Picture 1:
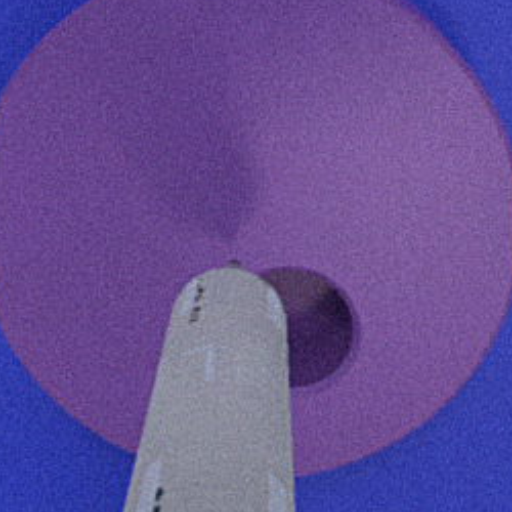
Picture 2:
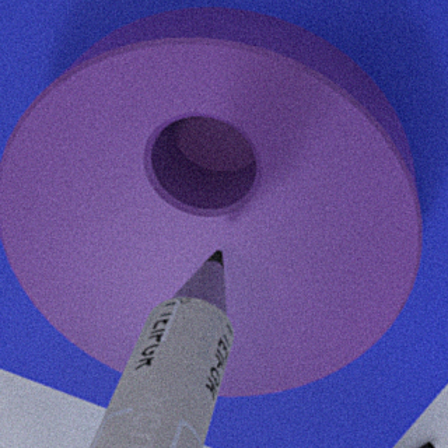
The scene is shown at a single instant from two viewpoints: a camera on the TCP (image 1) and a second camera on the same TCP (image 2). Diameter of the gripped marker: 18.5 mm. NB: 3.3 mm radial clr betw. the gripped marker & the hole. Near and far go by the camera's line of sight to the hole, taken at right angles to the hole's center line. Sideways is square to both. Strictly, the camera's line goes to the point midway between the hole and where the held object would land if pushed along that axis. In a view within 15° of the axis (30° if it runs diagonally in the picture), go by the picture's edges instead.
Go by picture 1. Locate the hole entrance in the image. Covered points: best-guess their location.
(289, 333)
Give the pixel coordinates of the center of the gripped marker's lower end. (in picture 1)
(234, 264)
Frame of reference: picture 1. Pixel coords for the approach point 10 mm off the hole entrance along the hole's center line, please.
(289, 356)
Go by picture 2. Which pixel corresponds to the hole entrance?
(203, 166)
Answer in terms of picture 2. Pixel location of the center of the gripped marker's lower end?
(218, 252)
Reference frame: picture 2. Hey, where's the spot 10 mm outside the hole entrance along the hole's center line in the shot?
(195, 185)
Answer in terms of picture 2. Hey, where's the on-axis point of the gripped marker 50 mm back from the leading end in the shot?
(166, 397)
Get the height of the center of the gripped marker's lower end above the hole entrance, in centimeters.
0.77 cm
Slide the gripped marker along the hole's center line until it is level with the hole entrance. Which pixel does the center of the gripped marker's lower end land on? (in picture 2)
(223, 237)
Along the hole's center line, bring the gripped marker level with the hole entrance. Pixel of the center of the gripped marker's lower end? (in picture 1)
(236, 249)
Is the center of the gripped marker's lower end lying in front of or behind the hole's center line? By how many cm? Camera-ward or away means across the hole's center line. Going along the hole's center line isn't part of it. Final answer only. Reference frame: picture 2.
Behind, 1.73 cm
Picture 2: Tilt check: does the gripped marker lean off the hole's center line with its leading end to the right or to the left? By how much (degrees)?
Right, 1 deg
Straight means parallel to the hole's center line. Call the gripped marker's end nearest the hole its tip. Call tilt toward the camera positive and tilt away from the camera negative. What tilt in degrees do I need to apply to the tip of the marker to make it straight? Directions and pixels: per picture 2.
-3°
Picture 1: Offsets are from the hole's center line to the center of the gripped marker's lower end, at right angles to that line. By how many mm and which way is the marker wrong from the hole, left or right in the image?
11.6 mm left
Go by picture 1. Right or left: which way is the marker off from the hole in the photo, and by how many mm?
Left, 11.6 mm
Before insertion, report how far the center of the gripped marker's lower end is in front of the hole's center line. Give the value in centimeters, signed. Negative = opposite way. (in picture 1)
+1.65
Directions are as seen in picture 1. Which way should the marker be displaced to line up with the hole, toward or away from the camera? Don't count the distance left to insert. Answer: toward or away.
away
